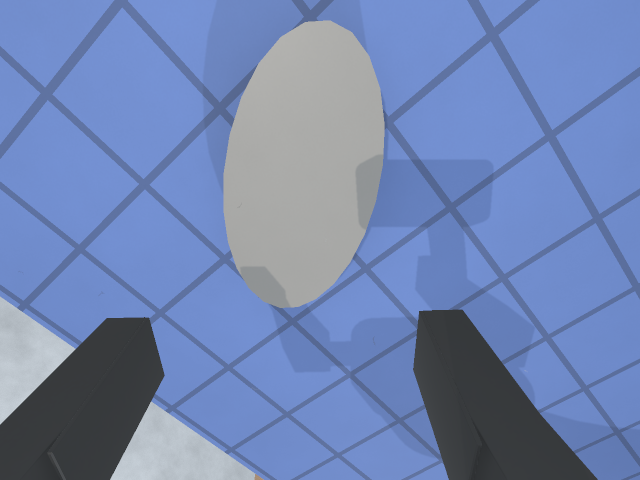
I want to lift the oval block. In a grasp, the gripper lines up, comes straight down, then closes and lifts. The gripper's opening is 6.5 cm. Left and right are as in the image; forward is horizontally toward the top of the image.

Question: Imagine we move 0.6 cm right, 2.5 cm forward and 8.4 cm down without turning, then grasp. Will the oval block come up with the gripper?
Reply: No

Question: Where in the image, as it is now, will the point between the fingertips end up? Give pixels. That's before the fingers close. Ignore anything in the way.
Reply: (314, 169)

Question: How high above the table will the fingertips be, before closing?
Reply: 0.6 cm
